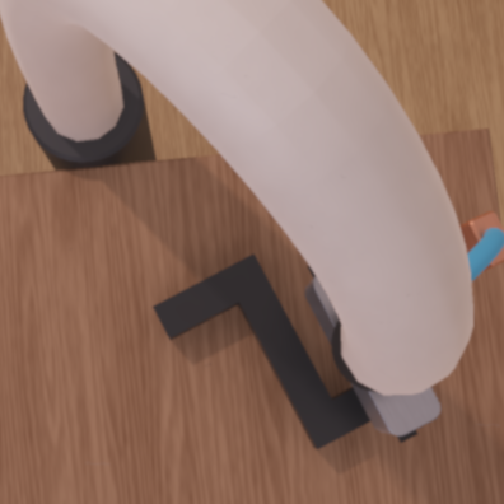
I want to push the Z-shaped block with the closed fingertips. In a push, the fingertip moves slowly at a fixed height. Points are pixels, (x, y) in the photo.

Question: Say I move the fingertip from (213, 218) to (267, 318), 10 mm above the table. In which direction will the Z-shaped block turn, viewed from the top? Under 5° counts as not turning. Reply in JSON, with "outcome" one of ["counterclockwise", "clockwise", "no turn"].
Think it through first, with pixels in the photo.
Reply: In the photo, it goes mostly down.
The center of mass is at (284, 351).
The push's line passes through the center of mass.
Pushing down, through the center of mass, slides it with almost no turn.
Answer: {"outcome": "no turn"}
